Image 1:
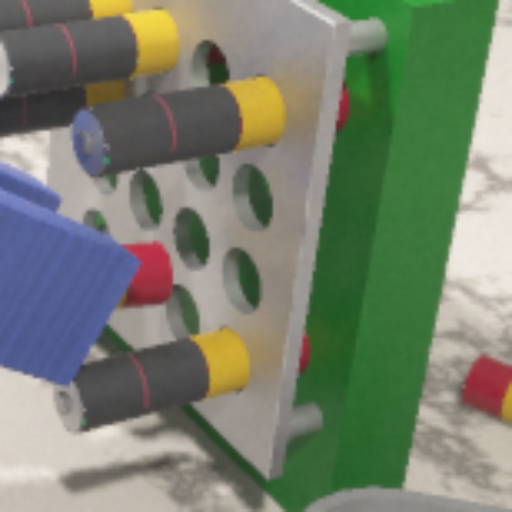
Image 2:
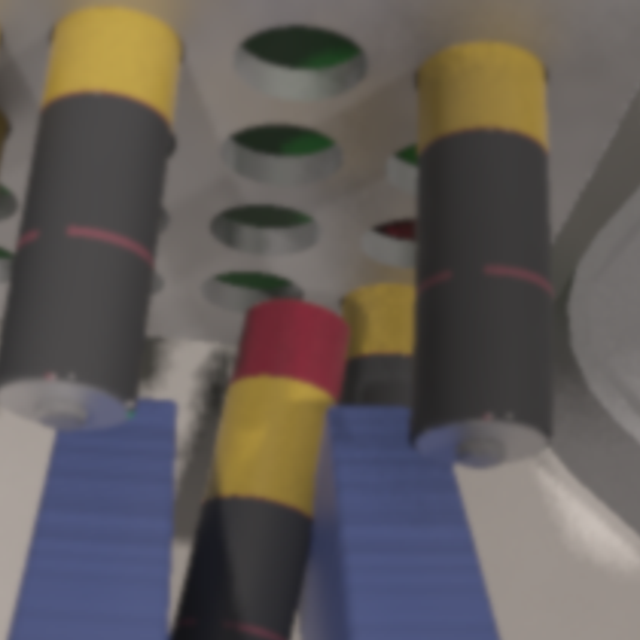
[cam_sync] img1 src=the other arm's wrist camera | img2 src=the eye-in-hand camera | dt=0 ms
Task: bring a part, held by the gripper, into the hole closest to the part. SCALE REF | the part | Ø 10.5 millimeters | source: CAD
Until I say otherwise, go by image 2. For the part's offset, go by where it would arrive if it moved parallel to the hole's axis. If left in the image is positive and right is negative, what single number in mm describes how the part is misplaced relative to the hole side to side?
-3.8 mm

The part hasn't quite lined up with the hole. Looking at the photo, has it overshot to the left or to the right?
It has overshot to the right.

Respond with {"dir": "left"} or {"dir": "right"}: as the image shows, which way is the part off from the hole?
{"dir": "right"}

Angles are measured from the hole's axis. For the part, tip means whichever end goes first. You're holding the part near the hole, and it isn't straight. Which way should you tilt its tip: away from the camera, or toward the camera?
toward

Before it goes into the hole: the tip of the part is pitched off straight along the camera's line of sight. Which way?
Away from the lens

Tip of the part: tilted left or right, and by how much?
Right by 6°

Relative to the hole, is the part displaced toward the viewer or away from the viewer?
Away from the viewer

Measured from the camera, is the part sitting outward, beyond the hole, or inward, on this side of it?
Outward

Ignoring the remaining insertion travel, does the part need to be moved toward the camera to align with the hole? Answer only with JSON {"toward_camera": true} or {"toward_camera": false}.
{"toward_camera": true}
